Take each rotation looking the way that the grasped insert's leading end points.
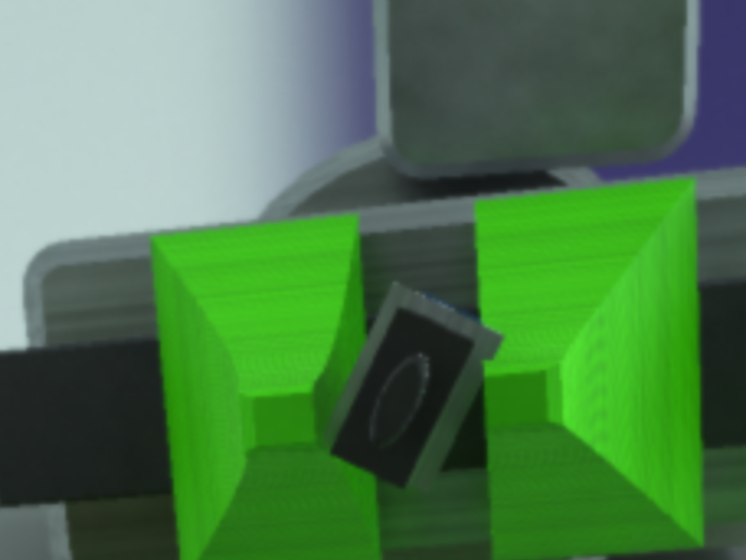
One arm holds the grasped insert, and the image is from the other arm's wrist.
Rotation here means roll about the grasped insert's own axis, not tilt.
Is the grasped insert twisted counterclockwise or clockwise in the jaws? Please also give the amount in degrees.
Counterclockwise, 30°
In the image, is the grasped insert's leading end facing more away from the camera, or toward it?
Toward
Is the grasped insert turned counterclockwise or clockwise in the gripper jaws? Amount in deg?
Counterclockwise, 30°
